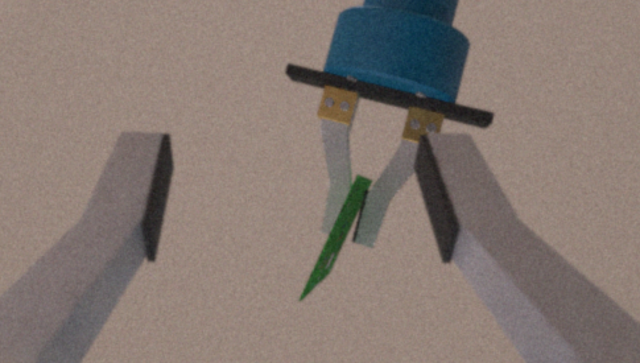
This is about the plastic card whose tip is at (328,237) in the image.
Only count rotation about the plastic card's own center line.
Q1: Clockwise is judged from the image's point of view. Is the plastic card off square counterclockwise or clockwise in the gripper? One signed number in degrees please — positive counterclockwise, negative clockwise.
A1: -10

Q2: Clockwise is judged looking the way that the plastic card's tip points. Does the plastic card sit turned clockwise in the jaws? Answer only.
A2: No

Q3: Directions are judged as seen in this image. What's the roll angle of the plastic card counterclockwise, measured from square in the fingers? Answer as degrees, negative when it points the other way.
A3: -10

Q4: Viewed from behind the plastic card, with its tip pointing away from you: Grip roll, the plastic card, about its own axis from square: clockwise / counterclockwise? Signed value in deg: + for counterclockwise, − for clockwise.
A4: 10
